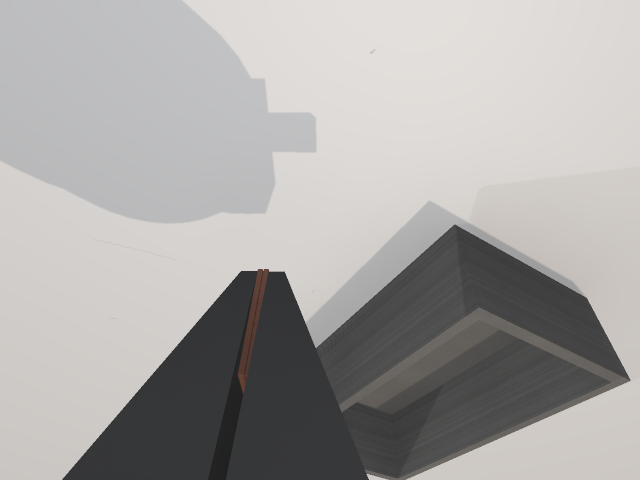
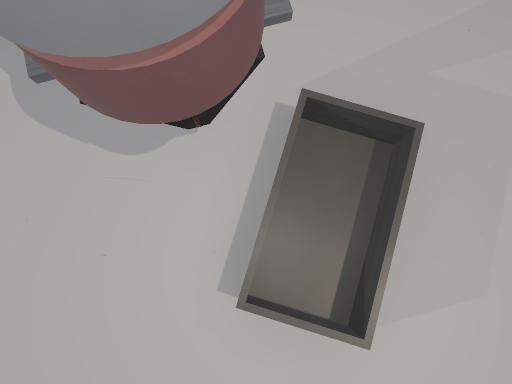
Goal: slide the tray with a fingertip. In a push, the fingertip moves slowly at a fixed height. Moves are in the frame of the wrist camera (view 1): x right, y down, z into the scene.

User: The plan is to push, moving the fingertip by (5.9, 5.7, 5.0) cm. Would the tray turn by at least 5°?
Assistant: No.
